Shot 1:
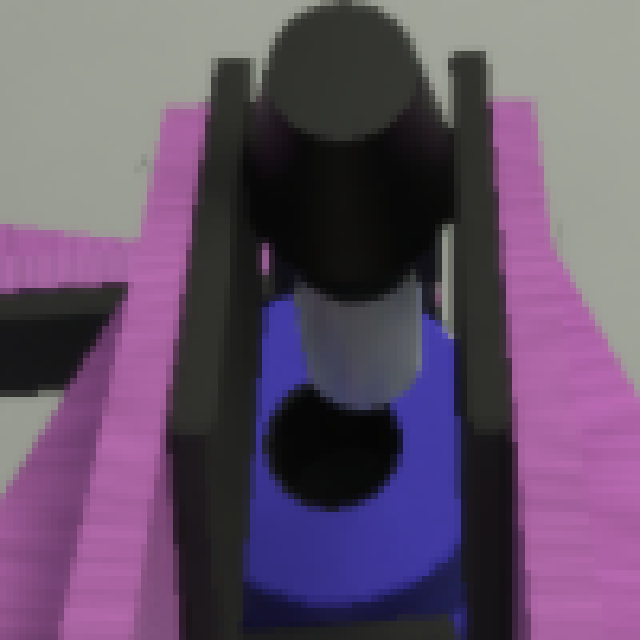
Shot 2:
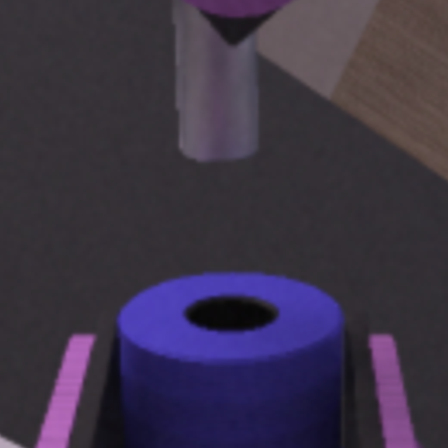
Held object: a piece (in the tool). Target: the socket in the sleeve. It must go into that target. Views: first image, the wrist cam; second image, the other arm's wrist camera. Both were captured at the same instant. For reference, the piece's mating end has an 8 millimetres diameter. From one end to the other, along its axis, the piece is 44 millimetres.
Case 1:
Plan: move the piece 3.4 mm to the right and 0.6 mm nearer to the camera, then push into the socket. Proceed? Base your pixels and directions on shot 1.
No. That move goes the wrong way. Swing the piece's back end 2 degrees to the left, pivoting on its tip. Shift the piece 3.4 mm to the left and 0.6 mm nearer to the camera. Then slide it straight in.
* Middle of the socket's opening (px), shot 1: (333,442)
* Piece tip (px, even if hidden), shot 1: (363,352)
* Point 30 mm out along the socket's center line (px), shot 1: (298,306)
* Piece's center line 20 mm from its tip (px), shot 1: (355,242)
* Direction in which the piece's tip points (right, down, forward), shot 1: [0.00, 0.38, 0.92]
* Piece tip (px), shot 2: (219,150)
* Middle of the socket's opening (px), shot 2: (231,313)
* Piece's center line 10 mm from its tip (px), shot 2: (216,52)
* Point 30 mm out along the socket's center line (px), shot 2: (228,26)
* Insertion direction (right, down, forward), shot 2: [0.00, 0.91, 0.41]
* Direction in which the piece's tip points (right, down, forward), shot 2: [0.02, 0.93, 0.38]
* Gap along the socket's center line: 16.6 mm
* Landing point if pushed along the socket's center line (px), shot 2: (221,301)
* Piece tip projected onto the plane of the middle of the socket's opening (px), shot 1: (377,424)

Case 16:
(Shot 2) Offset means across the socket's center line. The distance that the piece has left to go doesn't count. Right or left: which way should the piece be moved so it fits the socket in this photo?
right
